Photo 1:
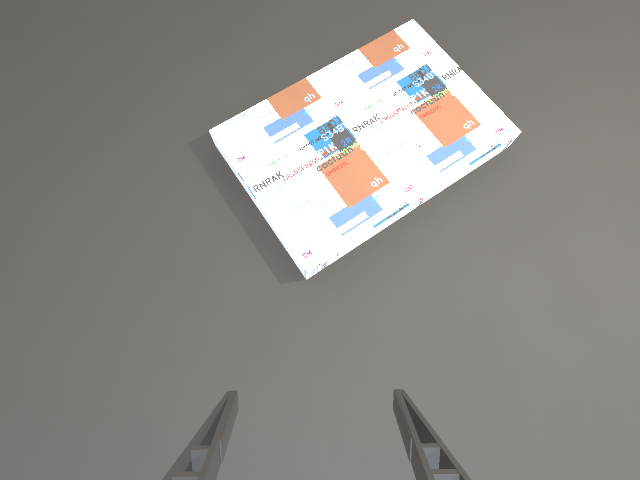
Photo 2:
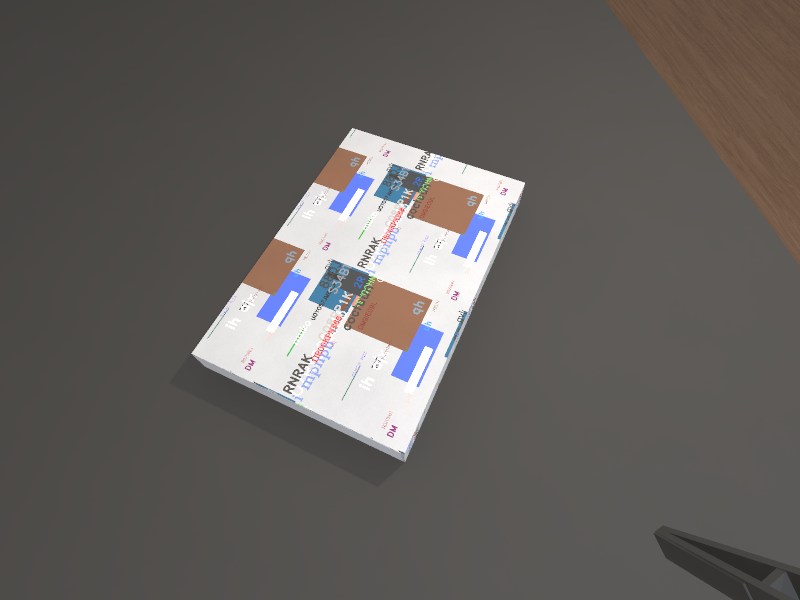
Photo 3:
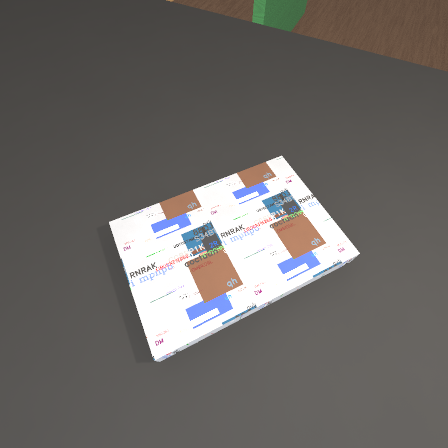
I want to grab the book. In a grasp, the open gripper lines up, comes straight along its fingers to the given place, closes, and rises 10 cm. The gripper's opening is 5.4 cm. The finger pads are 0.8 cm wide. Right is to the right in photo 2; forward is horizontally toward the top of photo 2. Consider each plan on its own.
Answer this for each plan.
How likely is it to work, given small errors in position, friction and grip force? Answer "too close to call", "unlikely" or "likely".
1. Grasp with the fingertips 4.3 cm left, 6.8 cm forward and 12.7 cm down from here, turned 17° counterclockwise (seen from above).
unlikely
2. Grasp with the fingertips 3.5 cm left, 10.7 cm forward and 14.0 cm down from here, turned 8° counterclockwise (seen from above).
unlikely
